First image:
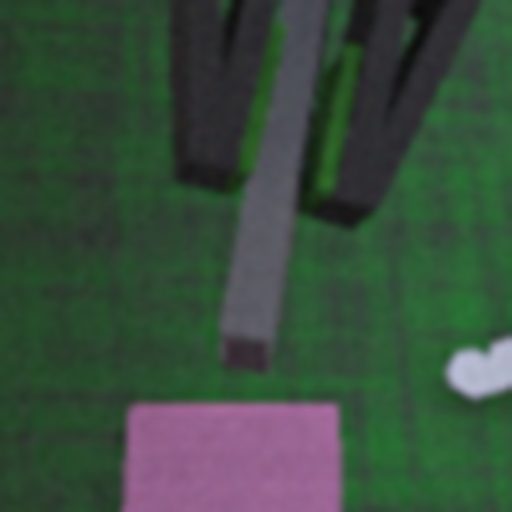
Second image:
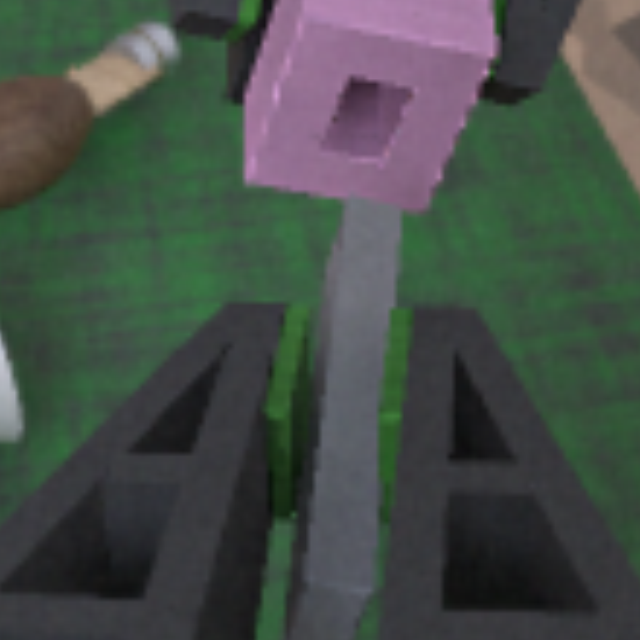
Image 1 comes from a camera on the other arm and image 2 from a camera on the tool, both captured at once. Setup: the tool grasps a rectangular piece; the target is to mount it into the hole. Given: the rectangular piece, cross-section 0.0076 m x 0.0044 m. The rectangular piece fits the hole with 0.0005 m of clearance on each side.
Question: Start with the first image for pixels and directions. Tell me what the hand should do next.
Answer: Tilt the rectangular piece's tail end 8° left and 8° away from the camera, pivoting on its leading end. Roll it 2° clockwise, as seen from its tail end. Shift the rectangular piece 2.0 mm toward the camera. Then push it straight in.
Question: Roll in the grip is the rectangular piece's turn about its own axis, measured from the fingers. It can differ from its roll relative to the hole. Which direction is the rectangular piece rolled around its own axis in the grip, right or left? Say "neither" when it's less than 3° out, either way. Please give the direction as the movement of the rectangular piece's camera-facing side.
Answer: left
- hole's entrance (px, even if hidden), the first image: (240, 458)
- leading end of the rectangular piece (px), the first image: (244, 356)
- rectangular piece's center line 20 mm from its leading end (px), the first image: (278, 163)
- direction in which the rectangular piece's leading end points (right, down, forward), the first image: [-0.12, 0.91, -0.39]
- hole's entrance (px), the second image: (366, 121)
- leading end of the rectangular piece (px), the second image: (364, 234)
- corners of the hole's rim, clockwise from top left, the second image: (349, 78), (413, 90), (383, 163), (321, 152)
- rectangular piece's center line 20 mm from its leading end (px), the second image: (346, 405)
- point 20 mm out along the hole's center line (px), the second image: (377, 302)
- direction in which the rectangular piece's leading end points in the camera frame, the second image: [-0.03, -0.55, 0.83]
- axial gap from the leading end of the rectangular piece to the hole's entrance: 11.2 mm
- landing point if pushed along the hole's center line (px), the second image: (359, 138)
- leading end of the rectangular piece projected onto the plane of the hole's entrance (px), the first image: (242, 469)
